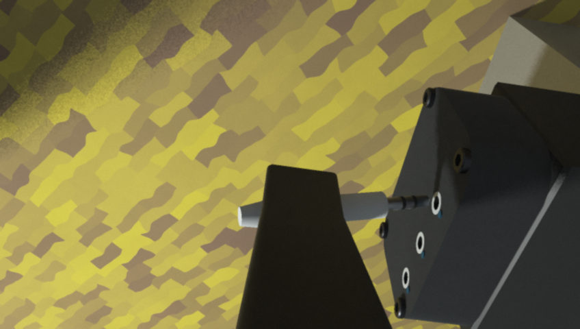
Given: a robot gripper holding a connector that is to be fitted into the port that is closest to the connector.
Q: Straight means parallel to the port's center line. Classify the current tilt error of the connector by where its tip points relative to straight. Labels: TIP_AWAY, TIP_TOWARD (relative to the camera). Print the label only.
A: TIP_AWAY

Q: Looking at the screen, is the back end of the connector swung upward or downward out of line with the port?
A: downward

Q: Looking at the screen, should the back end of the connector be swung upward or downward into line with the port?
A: upward

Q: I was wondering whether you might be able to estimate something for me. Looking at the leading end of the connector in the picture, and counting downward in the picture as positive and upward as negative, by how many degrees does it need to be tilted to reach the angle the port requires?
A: +11°
